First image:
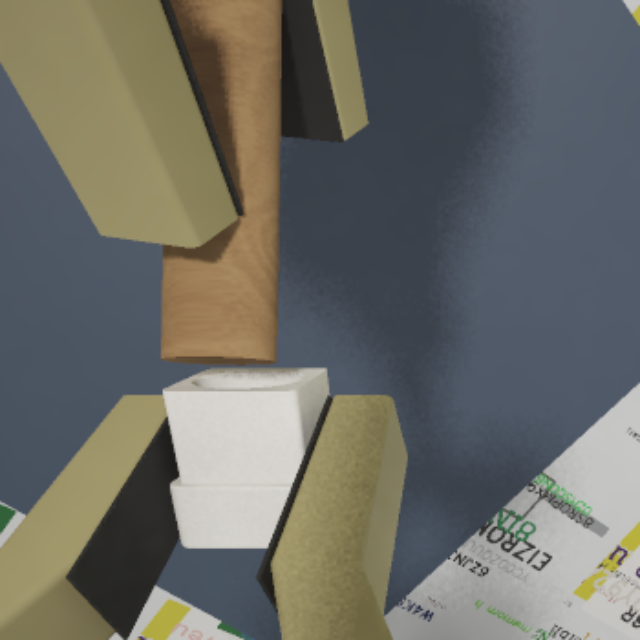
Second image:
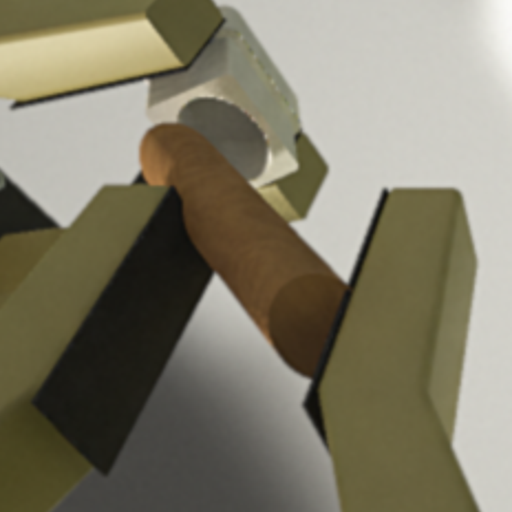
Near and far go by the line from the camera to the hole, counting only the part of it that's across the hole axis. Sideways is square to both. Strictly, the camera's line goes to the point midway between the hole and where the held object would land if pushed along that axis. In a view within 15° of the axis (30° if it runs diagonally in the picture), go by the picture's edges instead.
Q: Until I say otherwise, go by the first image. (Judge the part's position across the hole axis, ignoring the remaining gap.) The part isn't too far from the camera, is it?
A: No, it isn't.

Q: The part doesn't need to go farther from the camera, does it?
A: Yes, it does.

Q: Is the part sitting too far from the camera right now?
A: No

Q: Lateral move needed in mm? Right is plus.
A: 3 mm

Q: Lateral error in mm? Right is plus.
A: -3 mm

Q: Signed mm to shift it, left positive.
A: -3 mm

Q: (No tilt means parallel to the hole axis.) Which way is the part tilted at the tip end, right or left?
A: Left

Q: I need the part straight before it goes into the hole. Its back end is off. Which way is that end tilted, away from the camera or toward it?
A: Away from the camera.
